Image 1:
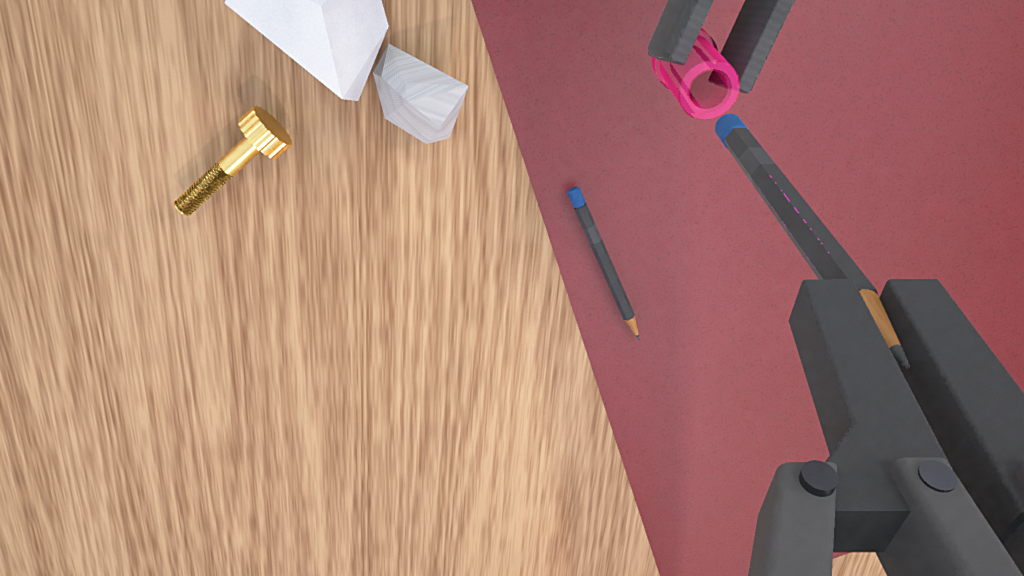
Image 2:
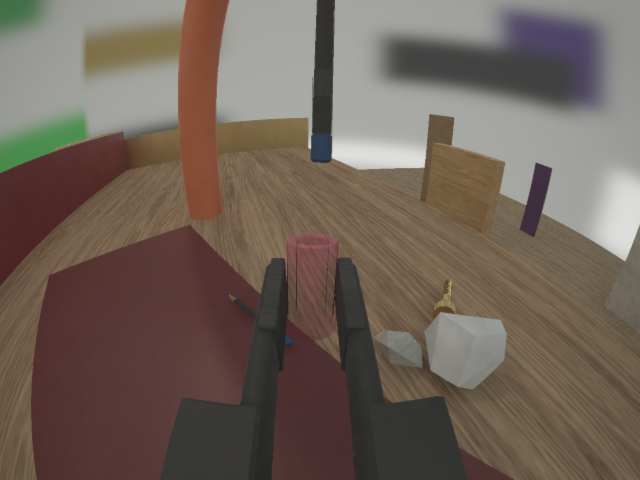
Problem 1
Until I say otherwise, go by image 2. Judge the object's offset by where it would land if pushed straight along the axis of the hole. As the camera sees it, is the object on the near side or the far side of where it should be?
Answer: the far side

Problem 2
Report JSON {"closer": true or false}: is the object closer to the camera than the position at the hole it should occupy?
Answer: {"closer": false}

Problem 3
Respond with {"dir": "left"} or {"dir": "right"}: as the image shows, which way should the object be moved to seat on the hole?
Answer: {"dir": "left"}

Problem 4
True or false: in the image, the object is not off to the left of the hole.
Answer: True

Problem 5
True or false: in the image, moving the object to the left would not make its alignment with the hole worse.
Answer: True
